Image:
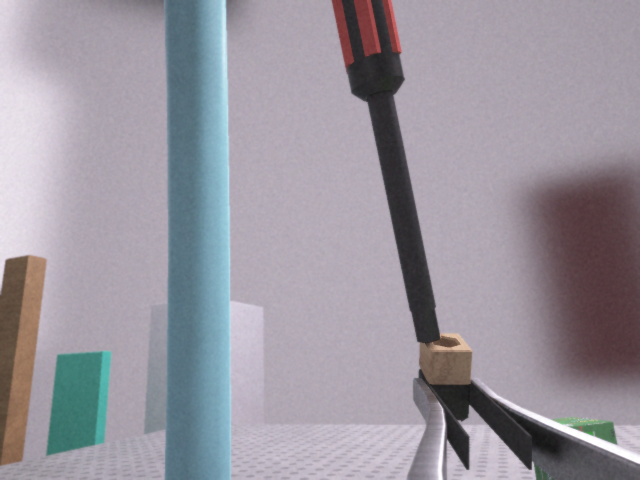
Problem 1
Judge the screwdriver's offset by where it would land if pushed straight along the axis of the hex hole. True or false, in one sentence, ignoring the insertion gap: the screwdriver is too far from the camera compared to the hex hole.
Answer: False, it is not too far from the camera.

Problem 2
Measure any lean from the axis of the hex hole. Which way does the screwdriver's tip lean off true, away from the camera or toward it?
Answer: Toward

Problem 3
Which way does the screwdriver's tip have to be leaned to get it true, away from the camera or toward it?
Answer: Away

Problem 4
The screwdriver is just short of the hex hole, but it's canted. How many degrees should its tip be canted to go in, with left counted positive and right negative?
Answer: +13°

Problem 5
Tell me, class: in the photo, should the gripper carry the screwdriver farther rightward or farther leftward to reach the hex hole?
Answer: It should carry it farther rightward.
